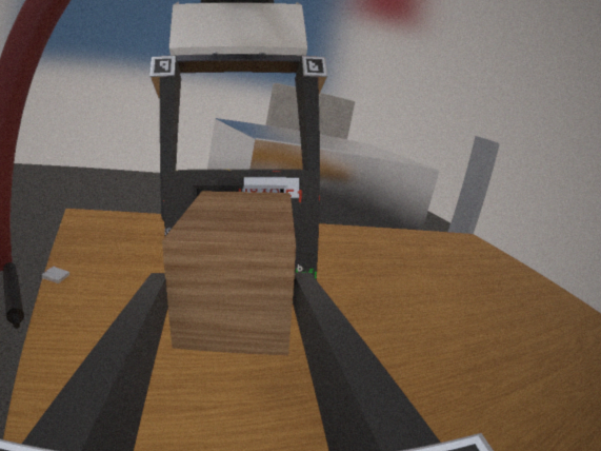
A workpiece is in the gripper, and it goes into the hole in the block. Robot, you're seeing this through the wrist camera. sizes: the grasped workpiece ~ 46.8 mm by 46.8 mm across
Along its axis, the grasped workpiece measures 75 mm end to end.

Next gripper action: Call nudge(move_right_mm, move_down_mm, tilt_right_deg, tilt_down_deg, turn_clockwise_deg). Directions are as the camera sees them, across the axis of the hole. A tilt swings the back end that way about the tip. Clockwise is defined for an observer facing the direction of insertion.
nudge(-2.6, 0.7, 7, -9, 0)
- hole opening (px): (240, 232)
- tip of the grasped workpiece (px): (245, 233)
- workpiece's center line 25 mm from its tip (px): (241, 251)
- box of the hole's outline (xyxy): [196, 188, 284, 274]
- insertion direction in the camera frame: [0.01, -0.16, 0.99]
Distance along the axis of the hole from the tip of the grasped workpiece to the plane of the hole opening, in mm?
Hard to tell from nearly end-on: probably 1 to 24 mm. A look from the side would help.
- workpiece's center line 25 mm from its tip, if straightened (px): (247, 243)
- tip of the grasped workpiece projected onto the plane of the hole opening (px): (245, 231)
